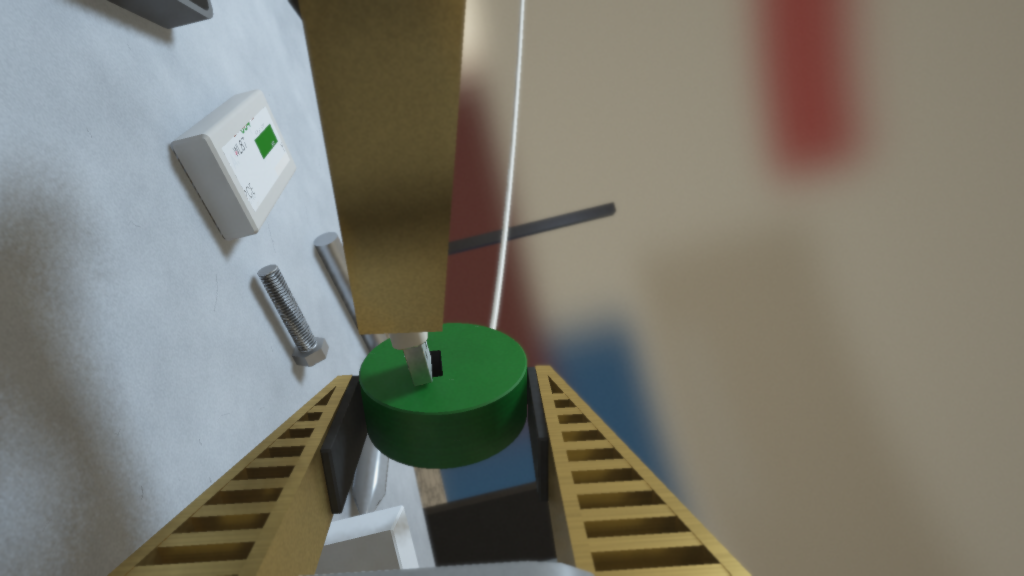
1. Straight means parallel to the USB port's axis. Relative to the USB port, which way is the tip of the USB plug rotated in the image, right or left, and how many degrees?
Right, 9 degrees
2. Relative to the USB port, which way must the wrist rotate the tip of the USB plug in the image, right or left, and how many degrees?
Left, 9 degrees
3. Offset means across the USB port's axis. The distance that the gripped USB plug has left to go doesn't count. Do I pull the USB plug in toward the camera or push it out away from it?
Push it out away from the camera, 4.0 mm.
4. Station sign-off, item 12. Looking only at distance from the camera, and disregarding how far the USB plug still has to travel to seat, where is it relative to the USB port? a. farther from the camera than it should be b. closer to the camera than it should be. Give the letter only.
b
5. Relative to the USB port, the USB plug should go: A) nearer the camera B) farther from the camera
B
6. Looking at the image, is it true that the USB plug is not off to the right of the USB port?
Yes
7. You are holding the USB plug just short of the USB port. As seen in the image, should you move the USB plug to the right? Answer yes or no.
Yes
